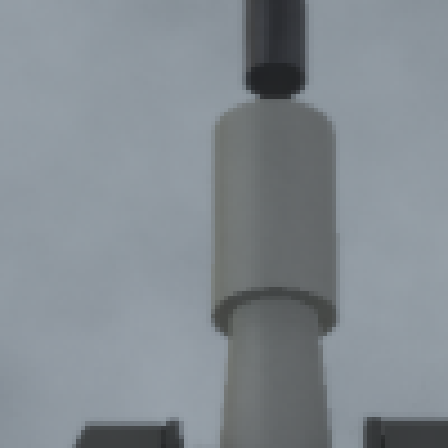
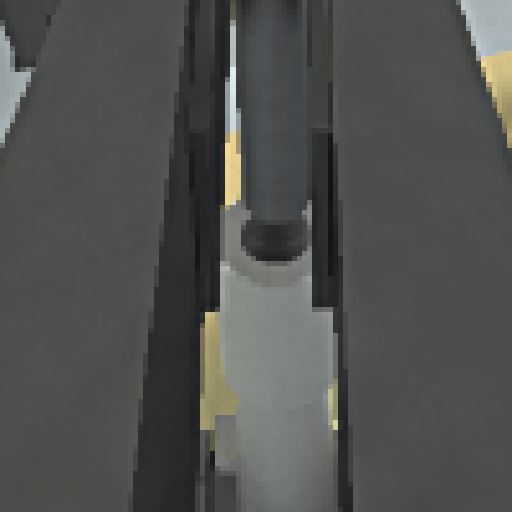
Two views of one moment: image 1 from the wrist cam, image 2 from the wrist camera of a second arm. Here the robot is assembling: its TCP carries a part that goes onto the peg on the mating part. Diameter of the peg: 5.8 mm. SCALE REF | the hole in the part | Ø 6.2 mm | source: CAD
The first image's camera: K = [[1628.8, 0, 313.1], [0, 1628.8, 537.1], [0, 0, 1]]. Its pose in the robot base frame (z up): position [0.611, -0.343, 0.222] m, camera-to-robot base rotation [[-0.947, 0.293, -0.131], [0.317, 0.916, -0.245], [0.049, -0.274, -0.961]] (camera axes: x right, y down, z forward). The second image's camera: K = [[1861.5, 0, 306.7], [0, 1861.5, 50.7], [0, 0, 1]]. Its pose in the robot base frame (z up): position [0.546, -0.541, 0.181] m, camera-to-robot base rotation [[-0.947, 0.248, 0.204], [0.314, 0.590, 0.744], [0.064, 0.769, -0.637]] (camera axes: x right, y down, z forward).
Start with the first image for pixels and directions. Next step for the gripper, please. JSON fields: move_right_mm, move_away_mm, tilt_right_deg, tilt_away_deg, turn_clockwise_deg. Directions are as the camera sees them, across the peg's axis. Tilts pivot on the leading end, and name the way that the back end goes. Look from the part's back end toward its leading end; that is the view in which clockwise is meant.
{"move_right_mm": 0.1, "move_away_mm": 0.0, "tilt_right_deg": 0, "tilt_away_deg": 0, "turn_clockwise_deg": 0}
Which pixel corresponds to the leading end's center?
(274, 131)
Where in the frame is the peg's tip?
(275, 81)
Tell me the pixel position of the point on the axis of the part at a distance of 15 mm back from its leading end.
(274, 279)
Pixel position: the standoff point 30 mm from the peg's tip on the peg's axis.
(277, 380)
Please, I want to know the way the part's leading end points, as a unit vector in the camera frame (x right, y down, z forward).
[-0.01, -0.94, 0.34]
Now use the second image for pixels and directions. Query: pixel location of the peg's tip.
(276, 195)
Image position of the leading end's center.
(276, 235)
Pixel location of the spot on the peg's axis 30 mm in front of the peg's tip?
(283, 395)
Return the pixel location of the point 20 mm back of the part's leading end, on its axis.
(281, 367)
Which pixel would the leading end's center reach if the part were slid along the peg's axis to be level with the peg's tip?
(274, 195)
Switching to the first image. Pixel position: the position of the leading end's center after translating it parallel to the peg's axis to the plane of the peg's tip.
(273, 81)
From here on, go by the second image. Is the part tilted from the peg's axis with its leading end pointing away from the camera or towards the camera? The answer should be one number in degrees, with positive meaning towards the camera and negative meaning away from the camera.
0
